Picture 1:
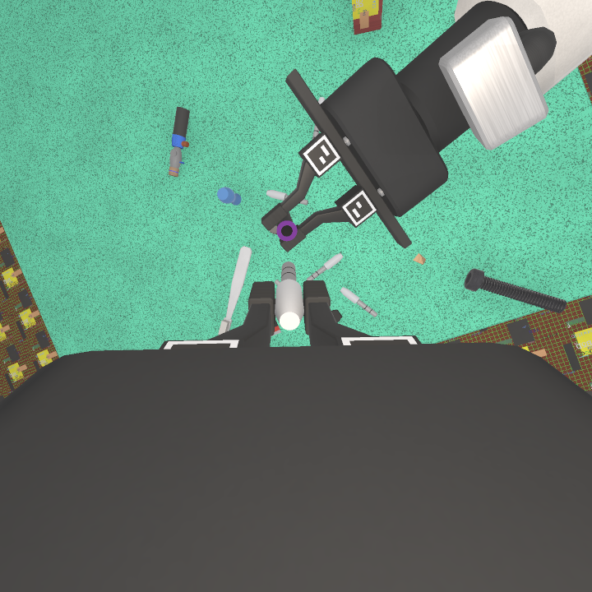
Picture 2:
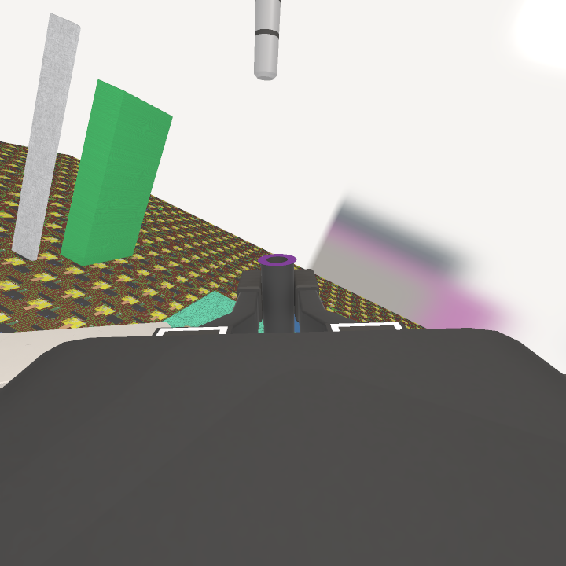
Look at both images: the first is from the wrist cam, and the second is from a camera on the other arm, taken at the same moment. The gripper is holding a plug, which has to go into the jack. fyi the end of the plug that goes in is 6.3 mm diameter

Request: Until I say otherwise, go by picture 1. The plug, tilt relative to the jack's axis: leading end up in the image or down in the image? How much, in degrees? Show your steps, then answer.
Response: Leading end at (288, 267)
50 mm back along its center line: (289, 313)
If it were straight, that would be at (299, 320)
The difference has a component of 6.9 px up in the image
At about 2.73 px/mm, that's 6.9 / 2.73 = 2.5 mm
Its tail end leans asin(2.5 / 50) = 3° that way, so its leading end points down in the image
Answer: down, 3 degrees
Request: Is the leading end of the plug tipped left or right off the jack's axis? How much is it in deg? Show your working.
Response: Leading end at (288, 267)
50 mm back along its center line: (289, 313)
If it were straight, that would be at (299, 320)
The difference has a component of 10.4 px left
At about 3.09 px/mm, that's 10.4 / 3.09 = 3.4 mm
Its tail end leans asin(3.4 / 50) = 4° that way, so its leading end points right
Answer: right, 4 degrees
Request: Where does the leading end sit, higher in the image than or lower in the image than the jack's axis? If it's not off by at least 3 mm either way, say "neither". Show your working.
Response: Leading end at (288, 267), jack at (286, 230)
Gap along the axis ≈ 50.1 mm
Pushed straight in, it lands at (282, 238)
Its miss has a component of 7.8 px down in the image
Scale that way ≈ 1.65 px/mm
Offset = 7.8 / 1.65 = 4.7 mm
Answer: lower
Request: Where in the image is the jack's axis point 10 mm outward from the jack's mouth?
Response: (288, 235)
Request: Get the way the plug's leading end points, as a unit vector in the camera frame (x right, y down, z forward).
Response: [-0.01, -0.38, 0.93]
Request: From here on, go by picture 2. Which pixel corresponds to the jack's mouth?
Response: (277, 259)
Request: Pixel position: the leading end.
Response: (265, 78)
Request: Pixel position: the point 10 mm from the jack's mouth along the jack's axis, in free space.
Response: (276, 228)
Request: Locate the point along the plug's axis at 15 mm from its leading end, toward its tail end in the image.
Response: (267, 10)
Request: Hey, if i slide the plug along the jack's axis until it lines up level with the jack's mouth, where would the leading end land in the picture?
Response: (271, 255)
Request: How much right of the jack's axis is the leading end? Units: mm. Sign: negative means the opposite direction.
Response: -1.8
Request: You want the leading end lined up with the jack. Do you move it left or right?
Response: right
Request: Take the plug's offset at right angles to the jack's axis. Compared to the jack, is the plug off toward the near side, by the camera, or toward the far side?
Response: Toward the far side, 5.2 mm.
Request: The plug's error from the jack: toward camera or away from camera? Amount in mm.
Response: Away from camera, 5.2 mm.
